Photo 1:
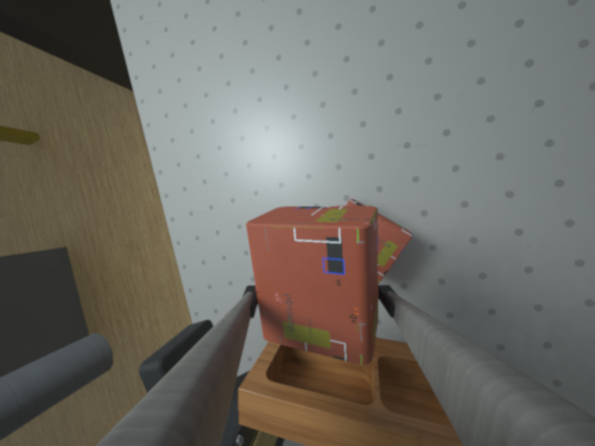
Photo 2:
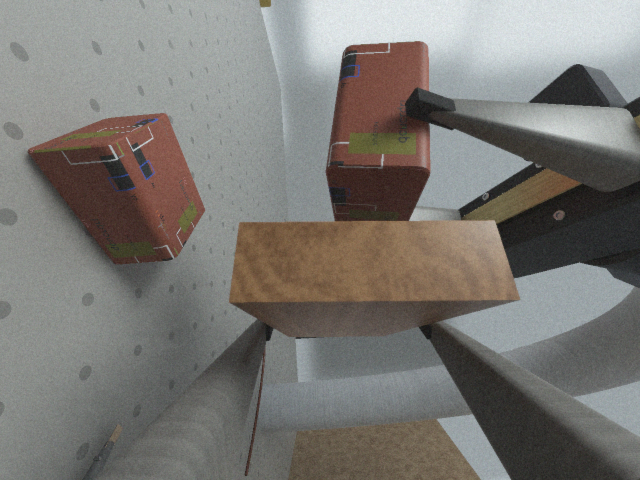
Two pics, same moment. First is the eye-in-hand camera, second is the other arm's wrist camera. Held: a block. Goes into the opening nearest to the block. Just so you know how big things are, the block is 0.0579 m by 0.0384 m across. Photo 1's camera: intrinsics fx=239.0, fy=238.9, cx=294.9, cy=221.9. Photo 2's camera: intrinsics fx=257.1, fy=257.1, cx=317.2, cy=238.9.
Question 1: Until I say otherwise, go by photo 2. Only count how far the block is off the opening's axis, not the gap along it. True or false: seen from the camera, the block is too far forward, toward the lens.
False

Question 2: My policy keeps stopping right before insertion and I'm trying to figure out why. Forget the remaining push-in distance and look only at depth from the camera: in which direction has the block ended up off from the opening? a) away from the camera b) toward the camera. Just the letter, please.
a

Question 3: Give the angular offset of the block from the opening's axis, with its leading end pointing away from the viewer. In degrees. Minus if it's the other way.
3

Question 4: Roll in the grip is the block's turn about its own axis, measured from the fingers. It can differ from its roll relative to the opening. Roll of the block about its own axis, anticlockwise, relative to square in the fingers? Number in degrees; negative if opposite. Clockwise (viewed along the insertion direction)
-24

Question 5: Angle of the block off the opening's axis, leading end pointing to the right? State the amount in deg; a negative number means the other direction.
-9

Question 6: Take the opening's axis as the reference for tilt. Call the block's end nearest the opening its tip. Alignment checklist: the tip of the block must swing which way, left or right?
right

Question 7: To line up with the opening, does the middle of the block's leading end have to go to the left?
Yes

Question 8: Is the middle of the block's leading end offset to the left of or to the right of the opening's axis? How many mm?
7.1 mm right

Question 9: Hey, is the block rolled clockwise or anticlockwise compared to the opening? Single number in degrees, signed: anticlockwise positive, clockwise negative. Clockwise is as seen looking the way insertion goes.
-8
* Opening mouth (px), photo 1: (321, 365)
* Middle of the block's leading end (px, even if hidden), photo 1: (321, 327)
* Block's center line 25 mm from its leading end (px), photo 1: (318, 287)
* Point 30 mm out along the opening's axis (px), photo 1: (323, 319)
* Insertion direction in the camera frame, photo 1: [-0.02, 0.99, 0.15]
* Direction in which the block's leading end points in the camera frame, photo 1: [0.09, 0.96, 0.26]
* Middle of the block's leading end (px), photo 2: (372, 205)
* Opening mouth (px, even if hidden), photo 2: (361, 265)
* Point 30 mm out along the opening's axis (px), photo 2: (356, 203)
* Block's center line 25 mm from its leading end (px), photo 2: (375, 160)
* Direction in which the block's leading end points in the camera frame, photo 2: [-0.13, 0.93, -0.33]
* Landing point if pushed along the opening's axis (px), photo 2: (378, 265)
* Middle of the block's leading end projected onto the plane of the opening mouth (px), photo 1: (319, 373)

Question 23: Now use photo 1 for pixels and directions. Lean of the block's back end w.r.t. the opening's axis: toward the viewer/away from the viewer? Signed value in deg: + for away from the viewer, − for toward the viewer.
-7

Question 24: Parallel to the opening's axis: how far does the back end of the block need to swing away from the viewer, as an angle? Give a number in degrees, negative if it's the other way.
7
